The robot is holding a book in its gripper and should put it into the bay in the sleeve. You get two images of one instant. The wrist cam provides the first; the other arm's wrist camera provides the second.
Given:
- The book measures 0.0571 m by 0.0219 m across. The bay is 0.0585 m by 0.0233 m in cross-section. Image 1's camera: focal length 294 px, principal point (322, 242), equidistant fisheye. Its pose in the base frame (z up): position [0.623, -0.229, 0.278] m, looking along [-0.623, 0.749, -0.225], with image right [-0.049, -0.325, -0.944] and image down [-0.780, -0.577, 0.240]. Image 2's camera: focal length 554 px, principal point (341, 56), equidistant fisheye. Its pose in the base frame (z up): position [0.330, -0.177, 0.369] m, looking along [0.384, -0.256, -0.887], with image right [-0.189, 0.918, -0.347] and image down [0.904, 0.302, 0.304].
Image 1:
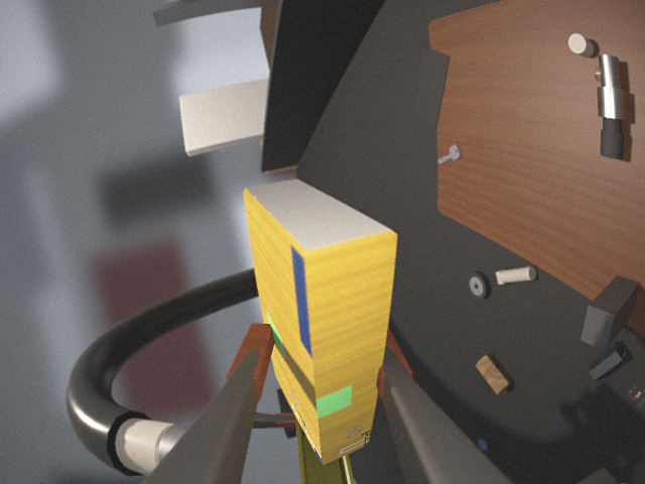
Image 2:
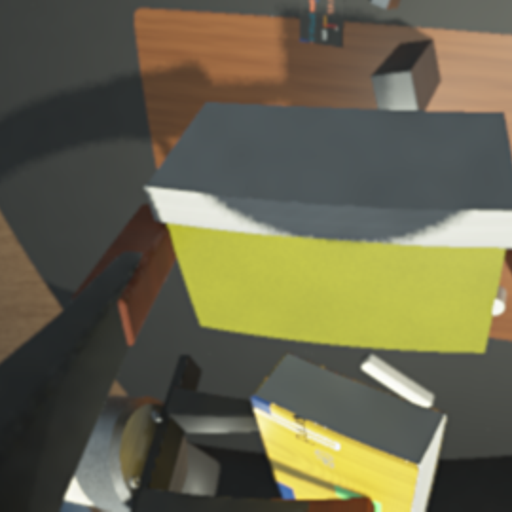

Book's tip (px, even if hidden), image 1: (317, 409)
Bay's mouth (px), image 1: (322, 449)
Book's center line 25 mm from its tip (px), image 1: (314, 379)
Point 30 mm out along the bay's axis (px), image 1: (321, 427)
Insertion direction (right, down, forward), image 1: [0.01, 0.91, 0.42]
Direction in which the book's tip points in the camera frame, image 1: [0.03, 0.90, 0.43]
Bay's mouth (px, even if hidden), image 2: (347, 295)
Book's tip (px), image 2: (346, 406)
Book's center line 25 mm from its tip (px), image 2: (349, 441)
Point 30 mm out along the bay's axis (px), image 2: (352, 362)
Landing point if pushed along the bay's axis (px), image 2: (336, 301)
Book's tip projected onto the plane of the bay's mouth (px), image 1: (319, 452)
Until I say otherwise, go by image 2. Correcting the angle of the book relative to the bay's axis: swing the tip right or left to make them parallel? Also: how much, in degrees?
1 degree left
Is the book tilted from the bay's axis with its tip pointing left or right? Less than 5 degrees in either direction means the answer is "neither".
neither
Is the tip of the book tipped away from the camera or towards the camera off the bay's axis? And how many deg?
1 degree away
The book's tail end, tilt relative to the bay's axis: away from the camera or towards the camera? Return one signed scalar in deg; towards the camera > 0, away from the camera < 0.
1
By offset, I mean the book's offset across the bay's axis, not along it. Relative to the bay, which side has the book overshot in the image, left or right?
Left
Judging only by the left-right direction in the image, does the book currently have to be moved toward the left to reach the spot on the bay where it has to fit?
No
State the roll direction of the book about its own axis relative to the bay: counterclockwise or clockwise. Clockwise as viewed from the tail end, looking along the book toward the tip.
Counterclockwise
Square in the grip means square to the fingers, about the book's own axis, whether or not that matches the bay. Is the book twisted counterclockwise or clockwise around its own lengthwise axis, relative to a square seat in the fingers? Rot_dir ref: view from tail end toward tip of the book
Counterclockwise
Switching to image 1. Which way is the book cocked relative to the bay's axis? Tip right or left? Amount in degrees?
1 degree right
